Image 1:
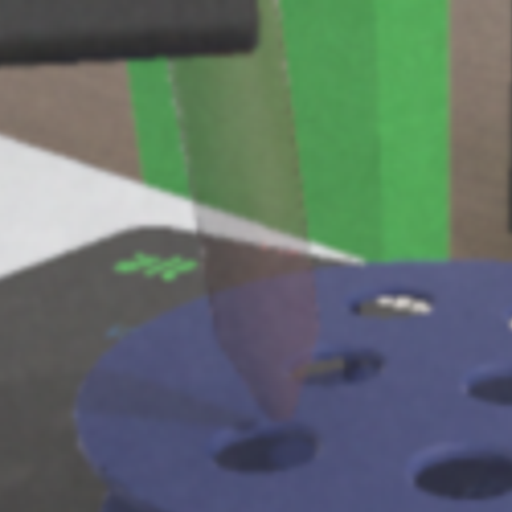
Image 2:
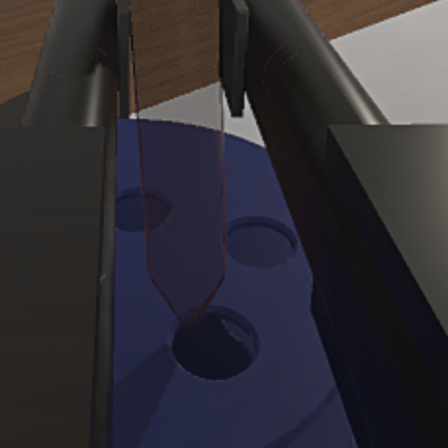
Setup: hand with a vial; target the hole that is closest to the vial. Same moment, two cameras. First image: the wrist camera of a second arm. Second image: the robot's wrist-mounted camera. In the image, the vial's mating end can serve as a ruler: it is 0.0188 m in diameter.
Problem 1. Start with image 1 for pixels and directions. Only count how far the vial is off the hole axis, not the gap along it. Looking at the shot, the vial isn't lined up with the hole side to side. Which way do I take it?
Left
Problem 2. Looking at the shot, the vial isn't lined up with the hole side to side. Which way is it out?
Right
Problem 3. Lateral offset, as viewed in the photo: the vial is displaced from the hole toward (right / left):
Right
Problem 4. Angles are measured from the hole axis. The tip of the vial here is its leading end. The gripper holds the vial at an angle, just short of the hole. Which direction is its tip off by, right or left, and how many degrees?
Right, 3 degrees
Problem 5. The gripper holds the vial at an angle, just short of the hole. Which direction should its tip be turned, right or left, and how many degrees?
Left, 3 degrees
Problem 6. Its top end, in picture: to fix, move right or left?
right
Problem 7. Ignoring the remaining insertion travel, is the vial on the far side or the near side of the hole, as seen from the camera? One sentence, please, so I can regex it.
It is on the far side.
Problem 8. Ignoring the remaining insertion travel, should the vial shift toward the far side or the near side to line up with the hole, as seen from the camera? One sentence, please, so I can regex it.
It should shift toward the near side.
